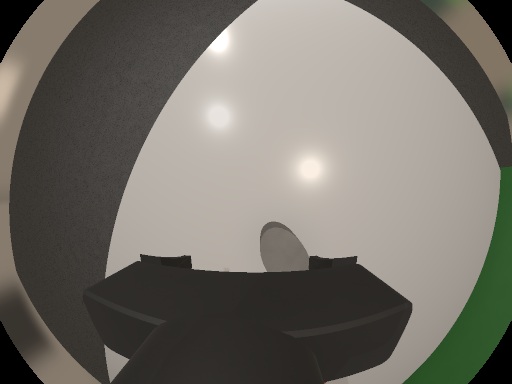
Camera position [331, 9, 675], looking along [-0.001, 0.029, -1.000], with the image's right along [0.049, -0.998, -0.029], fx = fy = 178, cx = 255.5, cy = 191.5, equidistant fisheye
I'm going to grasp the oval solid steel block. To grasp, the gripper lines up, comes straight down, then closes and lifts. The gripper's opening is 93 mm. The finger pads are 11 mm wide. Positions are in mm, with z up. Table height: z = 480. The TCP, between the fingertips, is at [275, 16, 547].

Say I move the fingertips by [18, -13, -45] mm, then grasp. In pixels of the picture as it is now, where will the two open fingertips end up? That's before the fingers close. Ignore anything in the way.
[219, 230] and [311, 229]

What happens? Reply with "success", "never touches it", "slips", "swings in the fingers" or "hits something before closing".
slips

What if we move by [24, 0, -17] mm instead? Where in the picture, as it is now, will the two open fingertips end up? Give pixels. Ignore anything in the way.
[198, 228] and [306, 228]

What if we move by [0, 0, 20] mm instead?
[181, 271] and [316, 273]

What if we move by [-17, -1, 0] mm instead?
[193, 279] and [307, 281]

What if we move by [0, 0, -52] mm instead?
[209, 244] and [296, 243]
